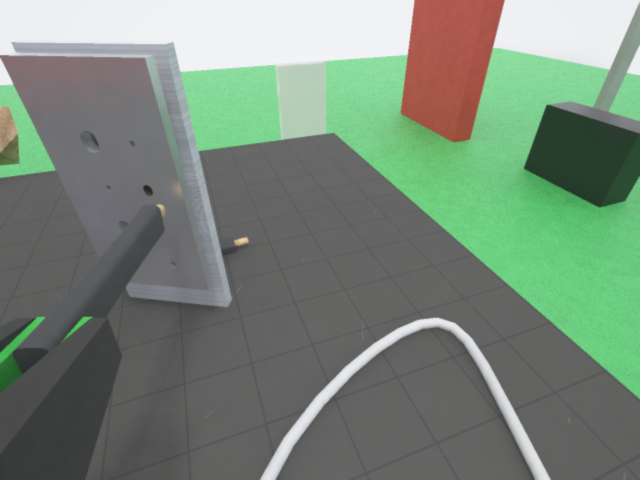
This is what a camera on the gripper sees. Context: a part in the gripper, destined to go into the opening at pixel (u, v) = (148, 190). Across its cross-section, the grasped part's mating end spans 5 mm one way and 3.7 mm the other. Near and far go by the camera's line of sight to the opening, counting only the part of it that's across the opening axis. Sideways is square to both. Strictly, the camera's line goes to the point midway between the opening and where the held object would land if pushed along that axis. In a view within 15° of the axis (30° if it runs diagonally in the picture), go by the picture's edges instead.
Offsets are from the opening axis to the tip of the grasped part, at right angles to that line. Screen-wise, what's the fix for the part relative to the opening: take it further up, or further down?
Take it further up on the screen.
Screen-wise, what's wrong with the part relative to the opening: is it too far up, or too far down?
It's too far down on the screen.
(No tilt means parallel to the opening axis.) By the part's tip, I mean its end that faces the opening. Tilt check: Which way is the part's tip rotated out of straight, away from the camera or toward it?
The tip is rotated 15° away from the camera.
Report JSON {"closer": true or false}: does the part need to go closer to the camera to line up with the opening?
{"closer": false}
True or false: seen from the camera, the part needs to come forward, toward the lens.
False
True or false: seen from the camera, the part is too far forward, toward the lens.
True
